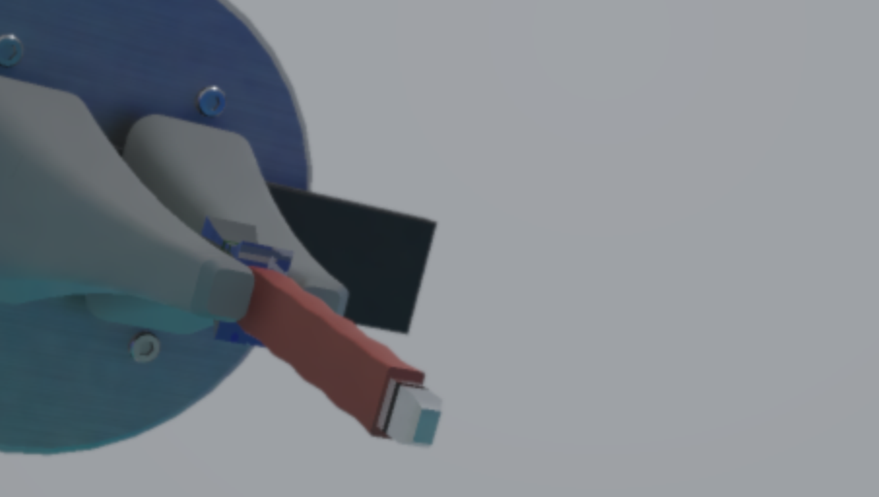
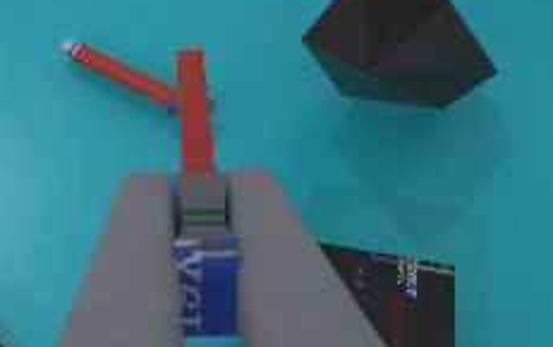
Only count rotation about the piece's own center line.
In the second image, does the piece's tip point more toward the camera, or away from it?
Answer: away

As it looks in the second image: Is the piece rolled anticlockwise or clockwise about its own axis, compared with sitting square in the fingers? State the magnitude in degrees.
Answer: 1° clockwise

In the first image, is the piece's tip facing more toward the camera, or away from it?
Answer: toward

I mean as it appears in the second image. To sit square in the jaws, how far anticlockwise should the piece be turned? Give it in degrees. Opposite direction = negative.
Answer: 1
